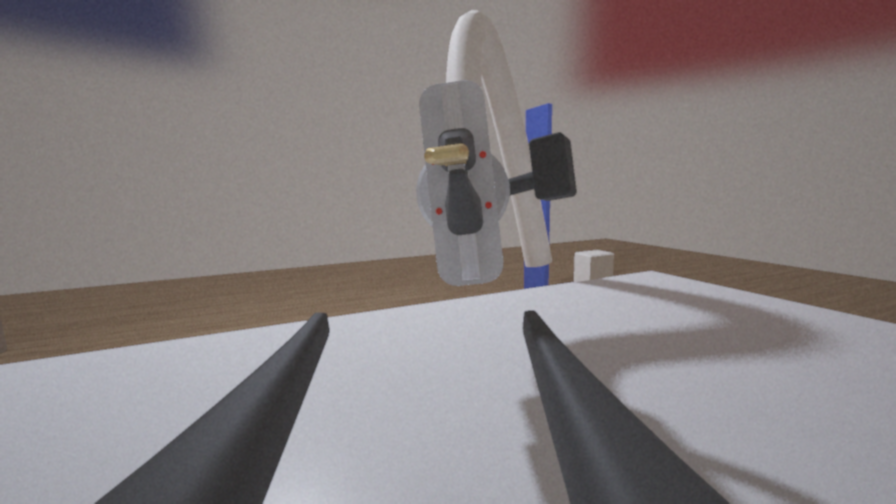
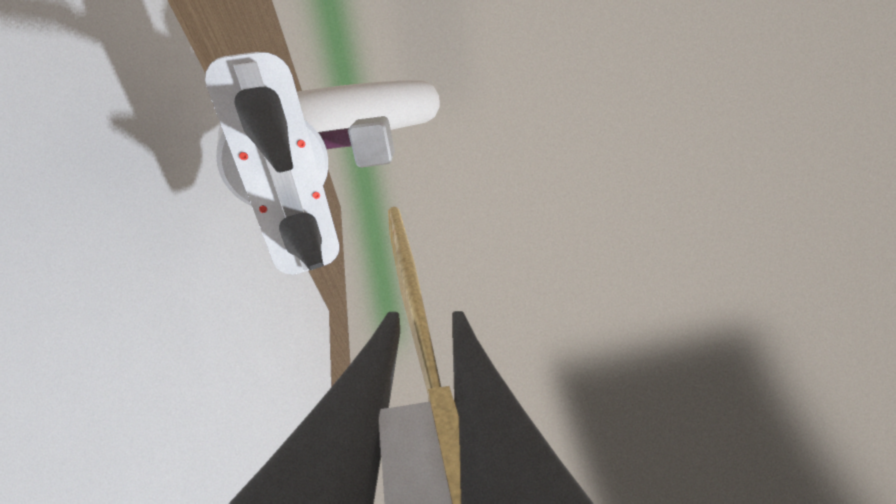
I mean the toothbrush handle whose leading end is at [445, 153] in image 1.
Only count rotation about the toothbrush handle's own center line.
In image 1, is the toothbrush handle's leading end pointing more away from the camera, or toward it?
toward

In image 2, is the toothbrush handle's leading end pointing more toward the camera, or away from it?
away
